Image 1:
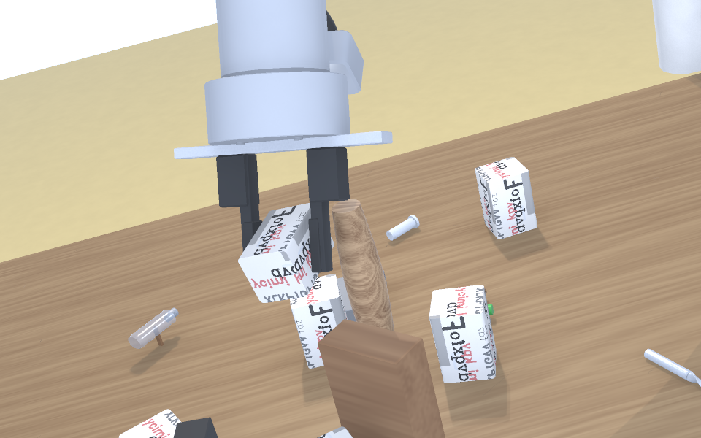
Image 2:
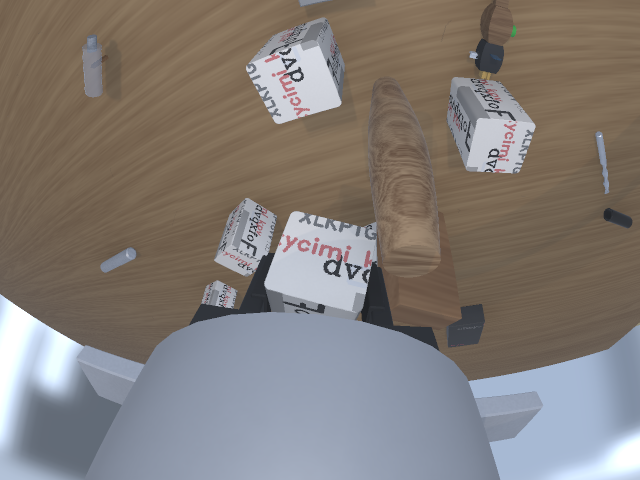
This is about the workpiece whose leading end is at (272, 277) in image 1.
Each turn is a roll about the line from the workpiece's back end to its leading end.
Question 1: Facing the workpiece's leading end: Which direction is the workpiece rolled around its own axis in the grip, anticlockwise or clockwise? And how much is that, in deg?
anticlockwise, 9°

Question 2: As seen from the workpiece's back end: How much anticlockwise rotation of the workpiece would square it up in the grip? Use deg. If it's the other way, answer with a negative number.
+9
